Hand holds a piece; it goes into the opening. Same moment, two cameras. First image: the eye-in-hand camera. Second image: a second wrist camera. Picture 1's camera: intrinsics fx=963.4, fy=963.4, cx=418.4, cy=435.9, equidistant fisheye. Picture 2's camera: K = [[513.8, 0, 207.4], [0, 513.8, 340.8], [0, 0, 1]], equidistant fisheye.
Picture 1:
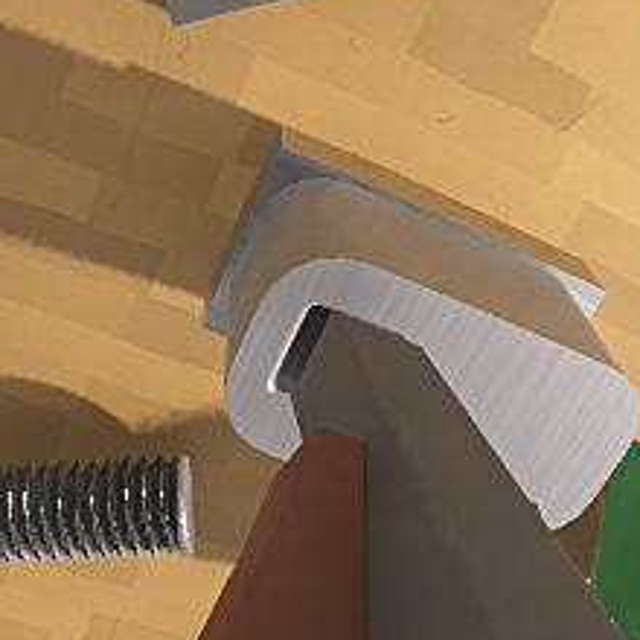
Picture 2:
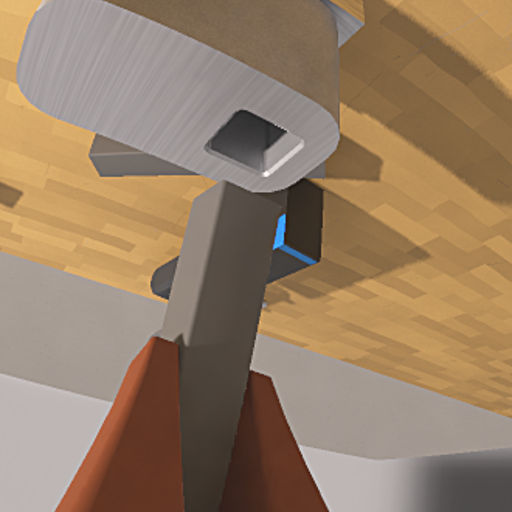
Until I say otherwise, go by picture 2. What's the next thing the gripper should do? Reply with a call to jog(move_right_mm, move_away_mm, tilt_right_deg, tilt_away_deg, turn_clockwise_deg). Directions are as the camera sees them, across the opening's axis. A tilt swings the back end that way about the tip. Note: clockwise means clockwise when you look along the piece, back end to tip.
jog(1.7, -4.5, 4, -9, -2)
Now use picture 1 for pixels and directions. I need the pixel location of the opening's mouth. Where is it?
[337, 365]
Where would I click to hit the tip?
[357, 374]
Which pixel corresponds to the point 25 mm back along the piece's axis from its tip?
[397, 458]
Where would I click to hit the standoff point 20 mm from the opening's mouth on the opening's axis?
[350, 446]
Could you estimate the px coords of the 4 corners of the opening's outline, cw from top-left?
[311, 303], [406, 340], [361, 422], [269, 389]
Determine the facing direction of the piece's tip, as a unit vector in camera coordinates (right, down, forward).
[-0.22, -0.39, 0.89]
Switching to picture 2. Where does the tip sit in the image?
[236, 202]
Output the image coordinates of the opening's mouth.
[253, 145]
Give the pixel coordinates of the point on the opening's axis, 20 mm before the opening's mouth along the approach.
[241, 231]
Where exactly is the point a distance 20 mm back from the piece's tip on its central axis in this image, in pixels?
[214, 303]
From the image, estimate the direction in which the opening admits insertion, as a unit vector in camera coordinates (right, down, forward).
[0.14, -0.94, 0.32]
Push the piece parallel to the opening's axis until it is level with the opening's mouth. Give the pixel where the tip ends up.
[242, 158]
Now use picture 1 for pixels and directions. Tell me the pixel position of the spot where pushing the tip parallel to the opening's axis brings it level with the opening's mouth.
[349, 334]
